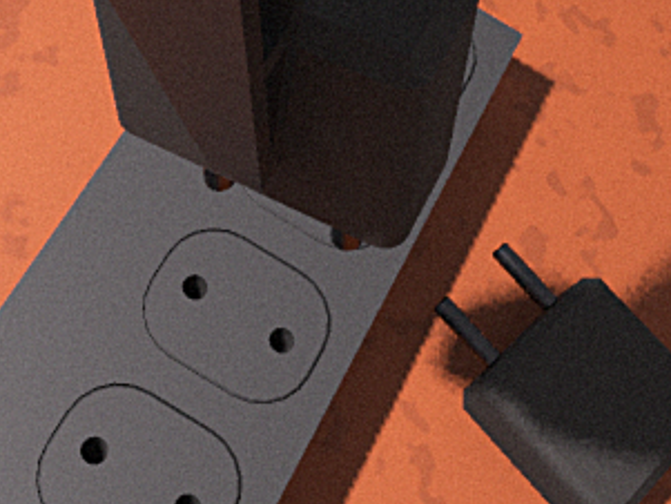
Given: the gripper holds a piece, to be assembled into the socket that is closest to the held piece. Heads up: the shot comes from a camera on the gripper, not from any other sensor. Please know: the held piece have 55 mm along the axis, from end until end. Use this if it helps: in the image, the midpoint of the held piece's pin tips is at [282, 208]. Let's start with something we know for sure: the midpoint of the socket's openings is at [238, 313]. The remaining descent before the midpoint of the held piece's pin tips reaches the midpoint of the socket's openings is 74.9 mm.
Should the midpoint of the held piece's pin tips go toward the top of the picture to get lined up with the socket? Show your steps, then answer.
Tip at [282, 208], socket at [238, 313]
Gap along the axis ≈ 74.9 mm
Pushed straight in, it lands at [192, 351]
Its miss has a component of 41.0 px toward the bottom of the picture
Scale that way ≈ 5.3 px/mm
Offset = 41.0 / 5.3 = 7.7 mm
Final answer: yes

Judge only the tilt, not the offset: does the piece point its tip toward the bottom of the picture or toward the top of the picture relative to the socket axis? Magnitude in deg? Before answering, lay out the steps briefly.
Tip at [282, 208]
10 mm back along its center line: [282, 170]
If it were straight, that would be at [300, 180]
The difference has a component of 8.7 px toward the top of the picture
At about 7.35 px/mm, that's 8.7 / 7.35 = 1.2 mm
Its upper end leans asin(1.2 / 10) = 7° that way, so its tip points toward the bottom of the picture
Final answer: down, 7 deg

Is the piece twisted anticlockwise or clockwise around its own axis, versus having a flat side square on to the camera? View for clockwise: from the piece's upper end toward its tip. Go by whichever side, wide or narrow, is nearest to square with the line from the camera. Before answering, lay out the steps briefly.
Across its tip, its midline runs from [206, 172] to [361, 244]
Square to the camera, that would run from [195, 209] to [370, 206]
So it's rolled about 29° clockwise
Final answer: clockwise

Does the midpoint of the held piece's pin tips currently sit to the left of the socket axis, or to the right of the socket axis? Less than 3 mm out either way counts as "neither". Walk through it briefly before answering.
Tip at [282, 208], socket at [238, 313]
Gap along the axis ≈ 74.9 mm
Pushed straight in, it lands at [192, 351]
Its miss has a component of 45.1 px to the left
Scale that way ≈ 5.34 px/mm
Offset = 45.1 / 5.34 = 8.4 mm
Final answer: left

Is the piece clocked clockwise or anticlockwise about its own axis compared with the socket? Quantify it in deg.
0 deg

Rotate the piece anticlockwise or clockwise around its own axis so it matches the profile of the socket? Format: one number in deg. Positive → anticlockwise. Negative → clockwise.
0

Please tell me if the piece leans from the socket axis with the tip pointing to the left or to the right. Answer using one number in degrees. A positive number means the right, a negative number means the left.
13

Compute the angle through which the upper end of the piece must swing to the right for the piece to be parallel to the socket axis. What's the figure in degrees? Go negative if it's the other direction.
13

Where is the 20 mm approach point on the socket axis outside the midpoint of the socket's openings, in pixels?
[260, 281]

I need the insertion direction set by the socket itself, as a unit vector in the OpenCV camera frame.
[-0.23, 0.43, 0.87]

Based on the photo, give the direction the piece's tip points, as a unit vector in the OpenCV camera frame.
[0.00, 0.55, 0.84]

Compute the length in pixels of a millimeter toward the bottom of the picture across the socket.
5.2

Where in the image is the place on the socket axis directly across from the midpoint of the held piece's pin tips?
[343, 160]

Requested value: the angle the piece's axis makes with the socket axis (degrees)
15 deg
